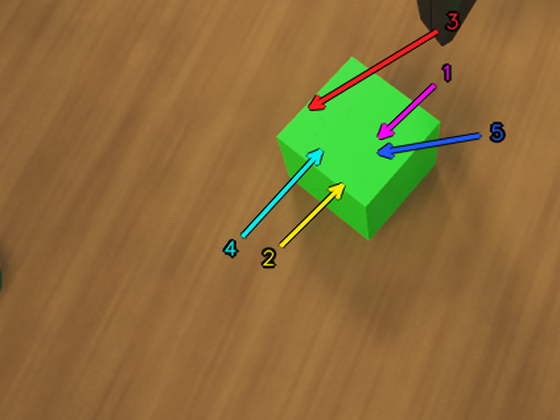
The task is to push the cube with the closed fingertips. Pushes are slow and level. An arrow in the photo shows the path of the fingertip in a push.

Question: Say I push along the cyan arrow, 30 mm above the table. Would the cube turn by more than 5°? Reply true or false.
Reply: true
